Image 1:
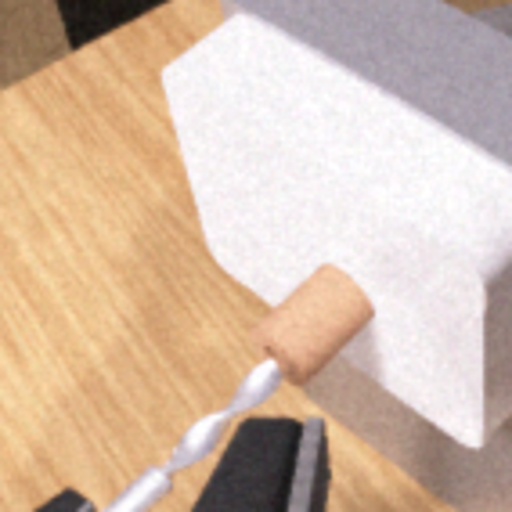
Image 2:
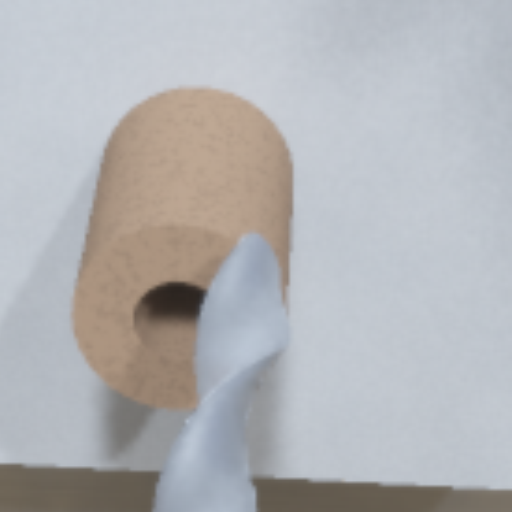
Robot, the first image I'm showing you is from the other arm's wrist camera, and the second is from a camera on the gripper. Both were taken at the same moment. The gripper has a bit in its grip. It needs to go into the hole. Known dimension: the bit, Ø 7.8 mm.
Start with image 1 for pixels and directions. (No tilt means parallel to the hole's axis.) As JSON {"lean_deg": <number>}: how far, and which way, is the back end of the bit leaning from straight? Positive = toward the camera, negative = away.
{"lean_deg": -10}

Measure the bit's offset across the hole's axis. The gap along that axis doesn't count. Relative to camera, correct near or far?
Far
